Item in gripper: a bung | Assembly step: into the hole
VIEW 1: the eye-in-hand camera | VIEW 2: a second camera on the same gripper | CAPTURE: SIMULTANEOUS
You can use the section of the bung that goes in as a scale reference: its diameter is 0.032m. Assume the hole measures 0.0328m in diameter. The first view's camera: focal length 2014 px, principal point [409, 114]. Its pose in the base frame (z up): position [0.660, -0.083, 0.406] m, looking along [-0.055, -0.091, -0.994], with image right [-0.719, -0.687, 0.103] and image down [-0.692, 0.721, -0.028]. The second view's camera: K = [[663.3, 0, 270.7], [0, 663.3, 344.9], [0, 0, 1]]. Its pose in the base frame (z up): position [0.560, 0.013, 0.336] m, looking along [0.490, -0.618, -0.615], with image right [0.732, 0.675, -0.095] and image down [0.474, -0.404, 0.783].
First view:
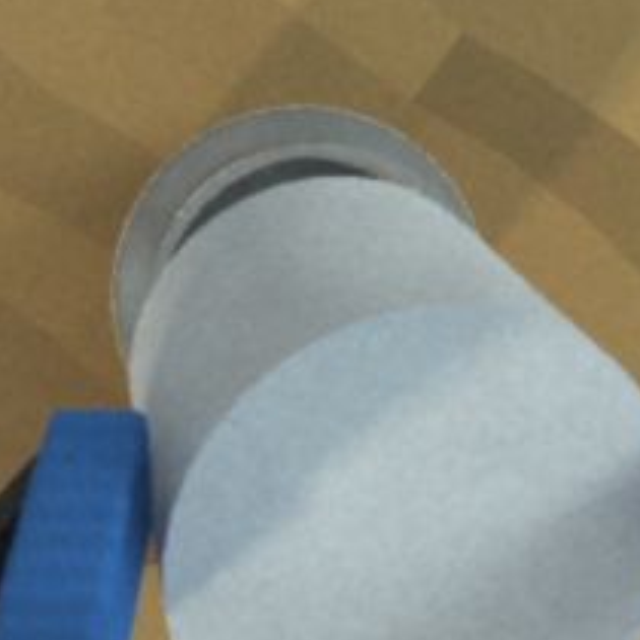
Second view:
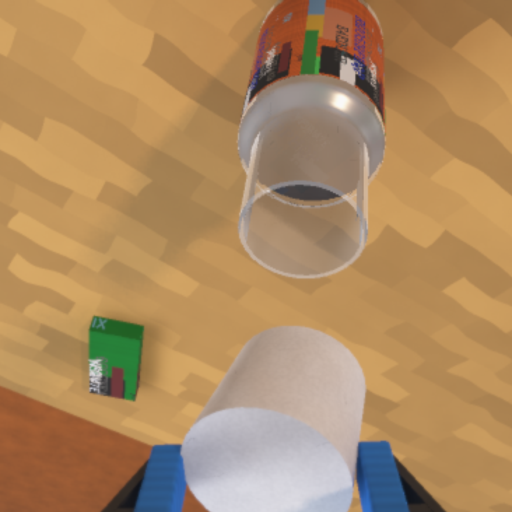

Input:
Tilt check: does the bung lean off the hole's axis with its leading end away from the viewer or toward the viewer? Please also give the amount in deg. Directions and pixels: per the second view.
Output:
17.4° away

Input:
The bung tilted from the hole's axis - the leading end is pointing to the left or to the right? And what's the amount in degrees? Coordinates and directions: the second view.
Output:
9.6° right

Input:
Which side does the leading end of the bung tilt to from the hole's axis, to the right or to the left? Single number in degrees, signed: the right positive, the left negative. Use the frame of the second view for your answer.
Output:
9.6

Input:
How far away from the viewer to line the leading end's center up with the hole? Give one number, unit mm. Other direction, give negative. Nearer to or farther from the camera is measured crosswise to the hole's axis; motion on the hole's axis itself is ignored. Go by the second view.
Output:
0.1

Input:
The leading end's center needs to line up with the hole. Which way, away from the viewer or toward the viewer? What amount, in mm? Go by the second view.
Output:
0.1 mm away
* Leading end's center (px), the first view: [325, 362]
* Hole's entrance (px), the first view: [320, 316]
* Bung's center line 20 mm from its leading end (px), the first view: [387, 476]
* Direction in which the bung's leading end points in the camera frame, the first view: [-0.25, -0.28, 0.93]
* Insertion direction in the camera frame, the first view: [-0.10, 0.03, 0.99]
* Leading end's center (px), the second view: [299, 382]
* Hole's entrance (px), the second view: [302, 233]
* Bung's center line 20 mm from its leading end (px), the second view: [278, 439]
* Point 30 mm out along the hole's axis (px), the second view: [294, 315]
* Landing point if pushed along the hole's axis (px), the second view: [311, 233]
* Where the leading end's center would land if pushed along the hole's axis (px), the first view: [295, 316]

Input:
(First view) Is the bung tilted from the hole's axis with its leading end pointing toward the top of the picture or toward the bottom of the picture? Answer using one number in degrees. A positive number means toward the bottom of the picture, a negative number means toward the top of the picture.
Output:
-17.6

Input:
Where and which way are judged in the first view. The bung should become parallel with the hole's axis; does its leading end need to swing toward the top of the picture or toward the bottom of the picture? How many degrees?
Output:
17.6° down
